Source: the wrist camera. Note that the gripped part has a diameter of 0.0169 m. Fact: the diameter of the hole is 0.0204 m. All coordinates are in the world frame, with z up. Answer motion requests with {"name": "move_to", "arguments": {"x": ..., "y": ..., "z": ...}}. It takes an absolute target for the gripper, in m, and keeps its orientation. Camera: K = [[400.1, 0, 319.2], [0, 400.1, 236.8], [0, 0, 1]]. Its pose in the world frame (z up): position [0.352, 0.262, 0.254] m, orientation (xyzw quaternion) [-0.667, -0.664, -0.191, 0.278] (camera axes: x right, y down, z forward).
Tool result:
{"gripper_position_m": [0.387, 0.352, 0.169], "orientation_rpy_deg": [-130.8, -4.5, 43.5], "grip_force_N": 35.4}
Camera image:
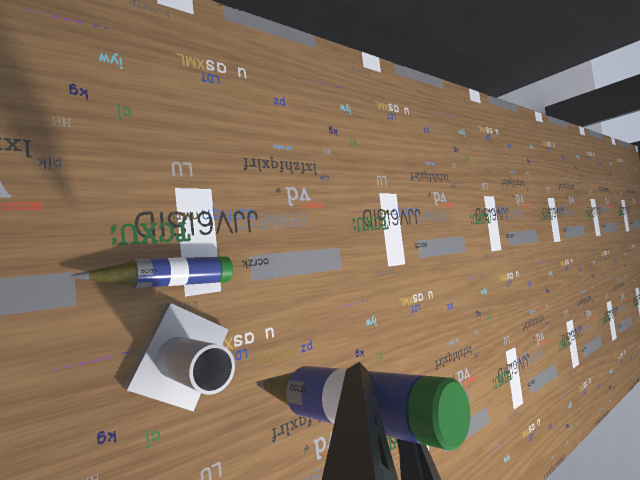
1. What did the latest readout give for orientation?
[-130.8, -4.5, 43.5]
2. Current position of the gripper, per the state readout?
[0.387, 0.352, 0.169]
